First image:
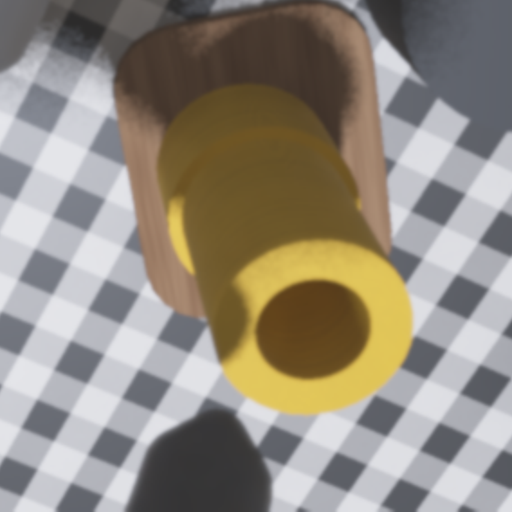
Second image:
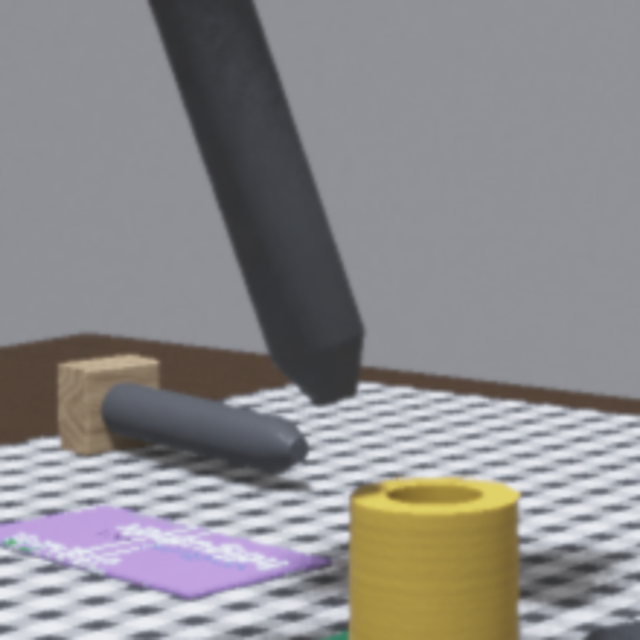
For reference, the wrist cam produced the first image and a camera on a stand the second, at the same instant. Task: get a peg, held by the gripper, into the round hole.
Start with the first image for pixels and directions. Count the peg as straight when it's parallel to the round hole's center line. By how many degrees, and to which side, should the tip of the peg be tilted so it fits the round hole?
18° to the left
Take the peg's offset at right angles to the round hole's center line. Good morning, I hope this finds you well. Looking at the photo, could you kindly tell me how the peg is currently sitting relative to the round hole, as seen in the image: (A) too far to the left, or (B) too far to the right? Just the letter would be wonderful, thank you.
A
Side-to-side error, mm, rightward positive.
-15.5 mm
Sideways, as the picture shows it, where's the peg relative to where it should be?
Too far left
